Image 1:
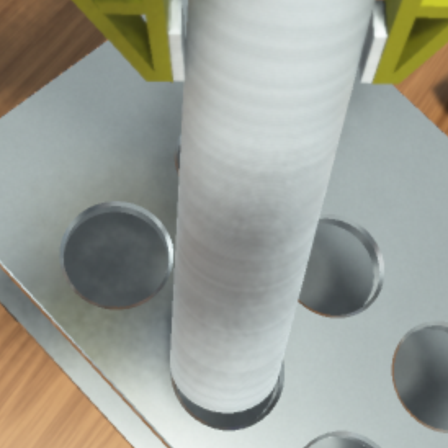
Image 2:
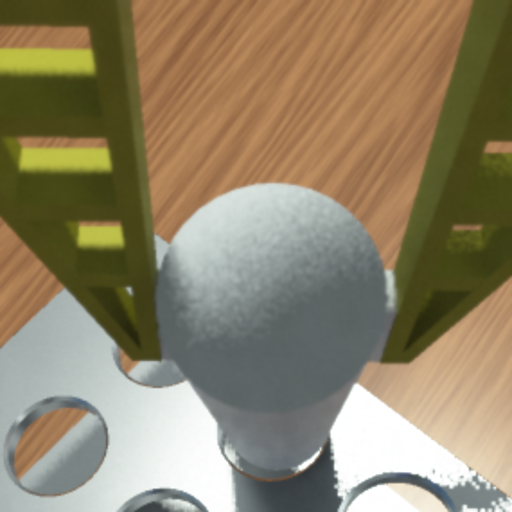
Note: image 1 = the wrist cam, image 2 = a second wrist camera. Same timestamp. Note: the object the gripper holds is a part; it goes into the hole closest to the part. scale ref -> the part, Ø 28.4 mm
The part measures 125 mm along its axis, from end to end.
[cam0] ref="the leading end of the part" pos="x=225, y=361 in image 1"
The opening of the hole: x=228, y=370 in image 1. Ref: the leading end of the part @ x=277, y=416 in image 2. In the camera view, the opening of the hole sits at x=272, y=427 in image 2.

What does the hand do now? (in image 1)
Tilt the part's tail end 5° right and 19° toward the bottom of the picture, pivoting on its leading end. Move the part 0.002 m right and 0.001 m toward the bottom of the picture. Then guide it straight in.
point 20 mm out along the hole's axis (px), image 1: x=243, y=356
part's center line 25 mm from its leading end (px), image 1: x=233, y=308
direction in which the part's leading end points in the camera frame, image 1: [-0.07, 0.66, 0.75]
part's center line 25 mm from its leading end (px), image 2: x=276, y=403
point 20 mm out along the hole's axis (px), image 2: x=262, y=393
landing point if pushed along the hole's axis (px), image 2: x=281, y=429
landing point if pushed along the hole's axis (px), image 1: x=219, y=367

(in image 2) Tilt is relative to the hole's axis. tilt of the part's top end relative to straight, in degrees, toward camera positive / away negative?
+20°

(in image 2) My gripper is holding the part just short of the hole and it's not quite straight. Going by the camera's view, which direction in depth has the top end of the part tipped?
Toward the camera
